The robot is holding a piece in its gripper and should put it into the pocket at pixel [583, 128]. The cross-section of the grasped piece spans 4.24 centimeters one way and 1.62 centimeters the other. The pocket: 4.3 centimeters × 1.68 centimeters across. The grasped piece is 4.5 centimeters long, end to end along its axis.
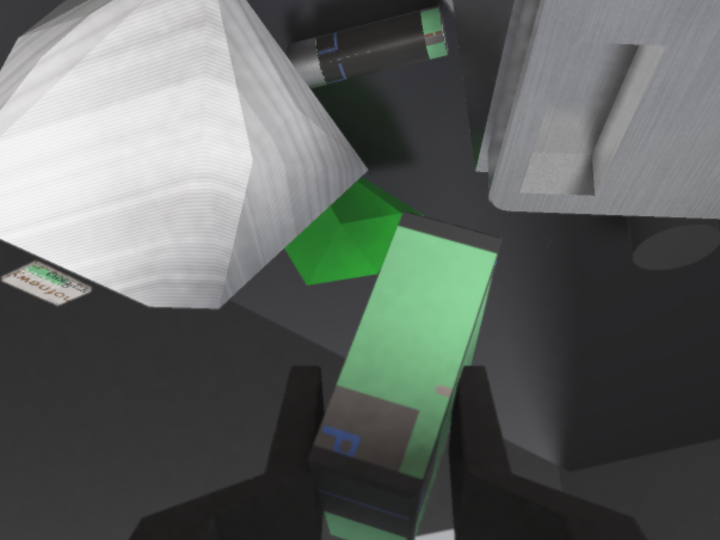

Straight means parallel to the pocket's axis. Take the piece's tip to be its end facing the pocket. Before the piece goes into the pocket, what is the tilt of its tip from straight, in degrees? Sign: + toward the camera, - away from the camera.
-5°
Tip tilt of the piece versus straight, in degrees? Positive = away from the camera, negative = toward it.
+5°
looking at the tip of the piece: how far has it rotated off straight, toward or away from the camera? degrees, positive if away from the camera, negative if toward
+5°
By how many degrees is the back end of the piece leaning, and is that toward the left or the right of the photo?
17°, toward the left.
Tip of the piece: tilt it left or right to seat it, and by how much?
Left by 17°
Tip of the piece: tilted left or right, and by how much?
Right by 17°
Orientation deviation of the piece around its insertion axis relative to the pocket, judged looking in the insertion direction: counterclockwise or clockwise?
counterclockwise
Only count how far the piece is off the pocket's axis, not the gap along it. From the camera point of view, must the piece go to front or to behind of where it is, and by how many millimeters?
To behind, 5 mm
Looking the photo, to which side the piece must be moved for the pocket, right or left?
Right
